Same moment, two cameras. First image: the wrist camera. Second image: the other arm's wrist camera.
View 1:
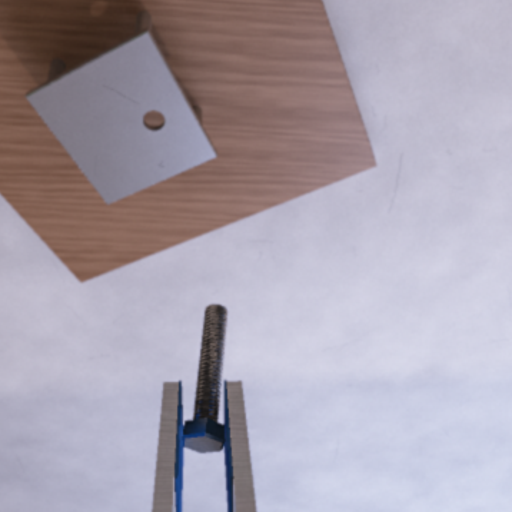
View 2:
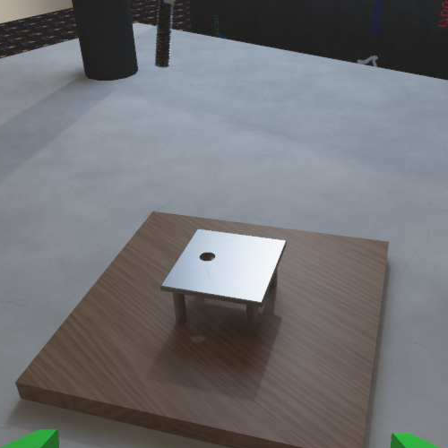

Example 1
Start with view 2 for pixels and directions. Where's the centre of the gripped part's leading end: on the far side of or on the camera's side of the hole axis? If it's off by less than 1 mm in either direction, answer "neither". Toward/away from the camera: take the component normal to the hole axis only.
Far side
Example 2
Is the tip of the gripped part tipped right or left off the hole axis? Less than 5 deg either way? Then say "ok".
Left
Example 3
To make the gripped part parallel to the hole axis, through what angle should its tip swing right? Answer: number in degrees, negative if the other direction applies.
9
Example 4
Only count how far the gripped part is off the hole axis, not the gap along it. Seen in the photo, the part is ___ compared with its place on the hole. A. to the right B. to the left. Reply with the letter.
B
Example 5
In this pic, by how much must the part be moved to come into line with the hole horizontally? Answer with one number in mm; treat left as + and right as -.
-12.3 mm
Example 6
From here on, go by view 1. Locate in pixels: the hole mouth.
[154, 120]
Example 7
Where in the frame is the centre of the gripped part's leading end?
[216, 310]
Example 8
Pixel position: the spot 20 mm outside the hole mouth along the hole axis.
[152, 158]
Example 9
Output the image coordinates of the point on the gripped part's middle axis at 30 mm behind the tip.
[205, 417]
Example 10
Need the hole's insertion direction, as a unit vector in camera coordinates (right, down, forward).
[-0.01, -0.81, 0.58]
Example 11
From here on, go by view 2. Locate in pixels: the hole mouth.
[207, 256]
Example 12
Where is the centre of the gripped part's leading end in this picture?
[161, 65]
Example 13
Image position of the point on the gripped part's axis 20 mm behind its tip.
[165, 11]
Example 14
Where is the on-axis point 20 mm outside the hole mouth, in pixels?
[204, 218]
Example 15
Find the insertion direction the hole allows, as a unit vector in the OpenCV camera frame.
[0.03, 0.83, 0.55]
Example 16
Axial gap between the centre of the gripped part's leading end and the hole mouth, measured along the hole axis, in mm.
82.6 mm
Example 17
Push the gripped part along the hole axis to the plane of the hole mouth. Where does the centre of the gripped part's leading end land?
[179, 242]
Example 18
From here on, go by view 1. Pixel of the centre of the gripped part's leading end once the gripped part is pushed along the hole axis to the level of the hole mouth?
[210, 118]
